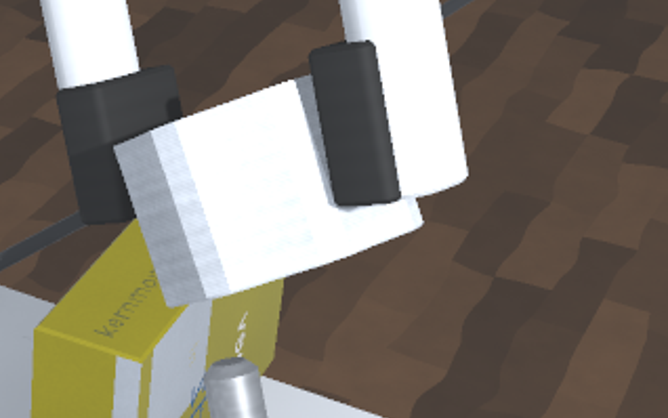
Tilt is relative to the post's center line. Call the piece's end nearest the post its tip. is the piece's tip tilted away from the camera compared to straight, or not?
no
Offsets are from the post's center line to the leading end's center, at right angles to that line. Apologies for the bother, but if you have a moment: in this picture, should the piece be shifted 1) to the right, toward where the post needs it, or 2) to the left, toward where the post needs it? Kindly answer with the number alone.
2
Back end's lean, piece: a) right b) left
b
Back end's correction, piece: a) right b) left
a
